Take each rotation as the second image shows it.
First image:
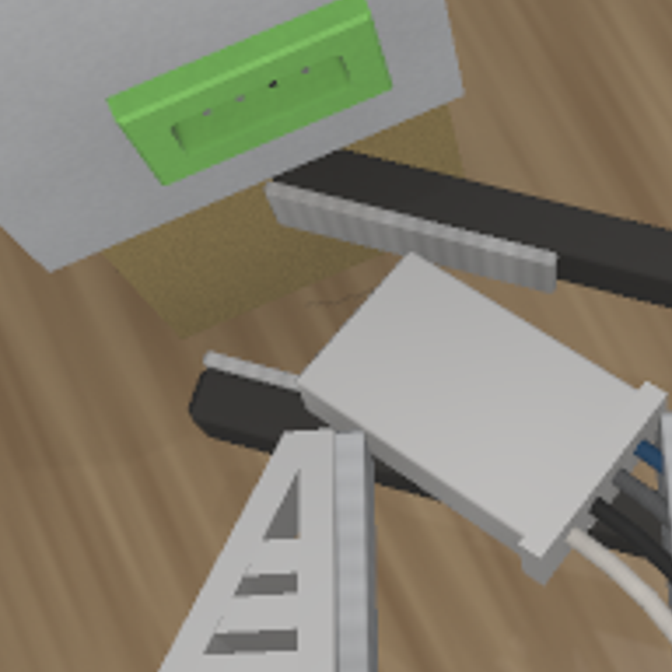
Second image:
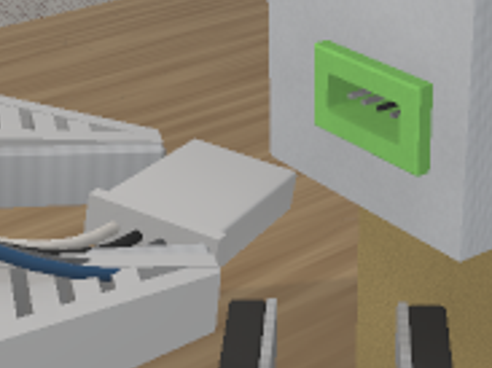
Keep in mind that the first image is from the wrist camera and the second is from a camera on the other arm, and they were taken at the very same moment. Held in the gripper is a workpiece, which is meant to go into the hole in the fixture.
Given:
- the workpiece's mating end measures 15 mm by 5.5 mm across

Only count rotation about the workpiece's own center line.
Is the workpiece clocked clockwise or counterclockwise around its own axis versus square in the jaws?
counterclockwise

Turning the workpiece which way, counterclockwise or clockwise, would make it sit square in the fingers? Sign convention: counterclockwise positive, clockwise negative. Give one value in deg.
-3
